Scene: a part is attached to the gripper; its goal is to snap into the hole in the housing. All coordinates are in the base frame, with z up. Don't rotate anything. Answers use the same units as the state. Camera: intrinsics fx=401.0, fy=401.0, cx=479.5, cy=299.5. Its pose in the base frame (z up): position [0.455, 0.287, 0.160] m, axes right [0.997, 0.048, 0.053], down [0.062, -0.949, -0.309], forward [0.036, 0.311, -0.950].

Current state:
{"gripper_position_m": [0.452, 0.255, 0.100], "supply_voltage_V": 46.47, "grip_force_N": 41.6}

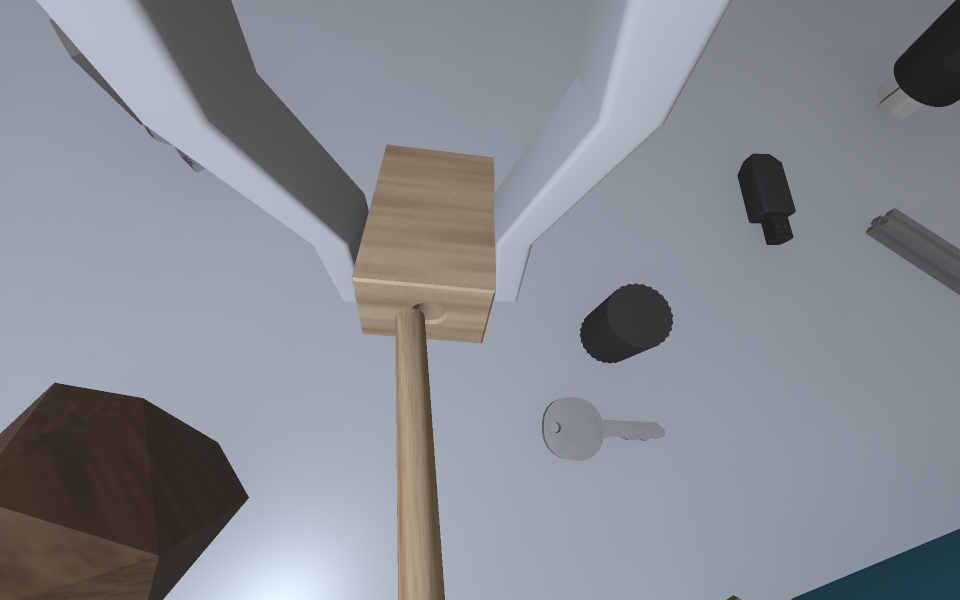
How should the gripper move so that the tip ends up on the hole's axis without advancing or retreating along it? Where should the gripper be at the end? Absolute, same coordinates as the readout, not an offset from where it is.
[0.456, 0.255, 0.099]
